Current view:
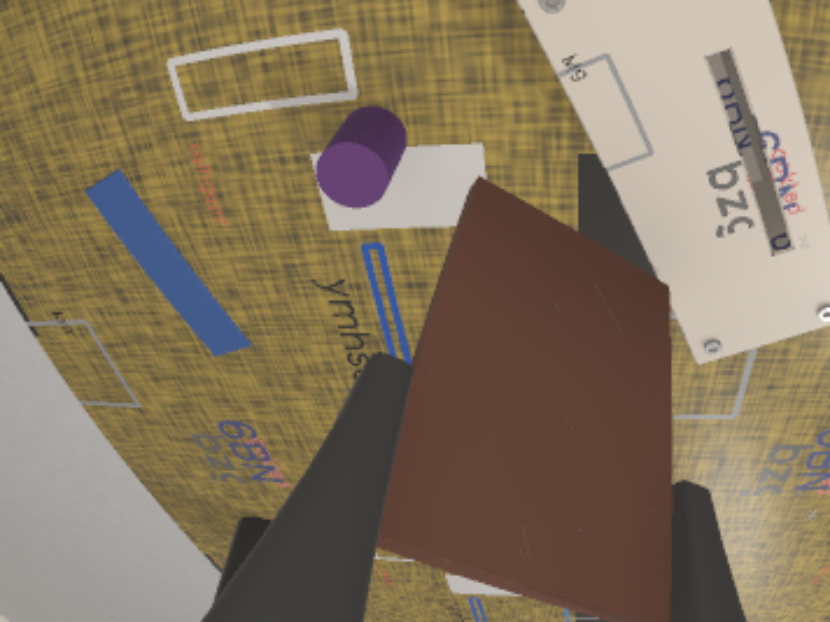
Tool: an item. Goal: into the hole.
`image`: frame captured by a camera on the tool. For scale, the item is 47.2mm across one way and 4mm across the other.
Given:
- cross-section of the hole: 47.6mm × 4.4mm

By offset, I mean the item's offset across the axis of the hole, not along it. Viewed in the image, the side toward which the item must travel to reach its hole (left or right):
Right

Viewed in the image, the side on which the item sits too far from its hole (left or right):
Left

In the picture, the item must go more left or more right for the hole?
More right

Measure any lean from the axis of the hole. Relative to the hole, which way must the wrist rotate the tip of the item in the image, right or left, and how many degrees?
Left, 5.1 degrees

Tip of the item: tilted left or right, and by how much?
Right by 5.1°

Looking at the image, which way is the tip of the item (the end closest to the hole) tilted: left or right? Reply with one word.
right

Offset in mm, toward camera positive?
-9.2 mm

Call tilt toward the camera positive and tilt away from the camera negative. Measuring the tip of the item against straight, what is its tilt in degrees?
+2.9°

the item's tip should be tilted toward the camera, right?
no

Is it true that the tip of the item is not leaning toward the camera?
No

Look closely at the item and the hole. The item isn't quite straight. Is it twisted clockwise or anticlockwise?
anticlockwise

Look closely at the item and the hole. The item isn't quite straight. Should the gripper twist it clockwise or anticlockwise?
clockwise

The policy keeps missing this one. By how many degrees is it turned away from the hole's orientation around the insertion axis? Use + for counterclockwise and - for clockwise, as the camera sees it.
31.1°
